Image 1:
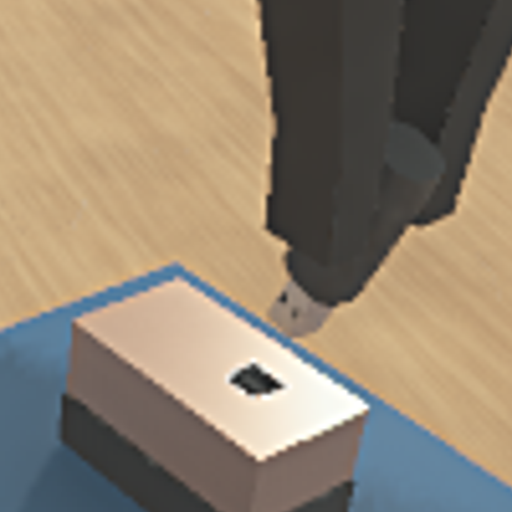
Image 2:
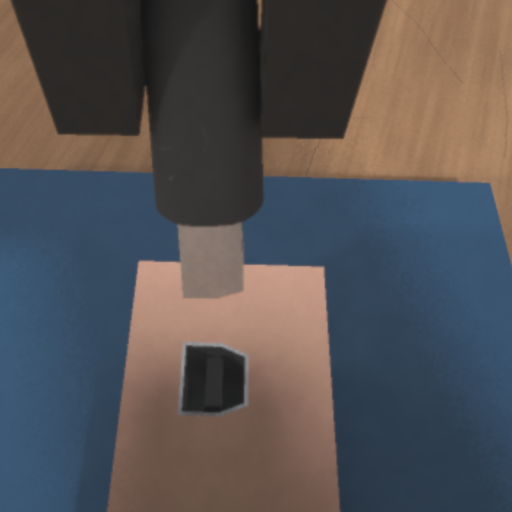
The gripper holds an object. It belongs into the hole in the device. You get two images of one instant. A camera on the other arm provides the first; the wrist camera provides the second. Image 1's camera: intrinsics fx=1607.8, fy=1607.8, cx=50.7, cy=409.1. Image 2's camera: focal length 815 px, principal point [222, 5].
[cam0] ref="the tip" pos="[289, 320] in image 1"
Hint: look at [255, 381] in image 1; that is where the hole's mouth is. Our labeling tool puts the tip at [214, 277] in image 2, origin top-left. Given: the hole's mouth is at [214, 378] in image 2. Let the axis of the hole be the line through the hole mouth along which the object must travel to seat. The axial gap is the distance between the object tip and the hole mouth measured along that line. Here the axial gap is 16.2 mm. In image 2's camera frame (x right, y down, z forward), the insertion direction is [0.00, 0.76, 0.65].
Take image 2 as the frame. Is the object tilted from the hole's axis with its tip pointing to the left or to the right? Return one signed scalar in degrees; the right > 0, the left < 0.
2
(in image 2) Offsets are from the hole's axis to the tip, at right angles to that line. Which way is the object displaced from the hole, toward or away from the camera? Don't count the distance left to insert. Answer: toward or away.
away
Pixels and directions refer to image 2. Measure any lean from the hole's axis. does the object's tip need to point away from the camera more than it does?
yes
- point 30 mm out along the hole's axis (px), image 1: [280, 239]
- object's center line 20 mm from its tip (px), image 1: [342, 244]
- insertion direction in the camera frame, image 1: [-0.07, 0.80, 0.60]
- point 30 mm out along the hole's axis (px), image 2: [213, 251]
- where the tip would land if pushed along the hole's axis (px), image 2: [214, 341]
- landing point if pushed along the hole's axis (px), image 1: [275, 395]
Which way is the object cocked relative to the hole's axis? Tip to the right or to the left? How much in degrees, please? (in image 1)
18° left
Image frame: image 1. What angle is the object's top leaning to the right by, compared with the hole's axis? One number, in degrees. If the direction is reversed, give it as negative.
18
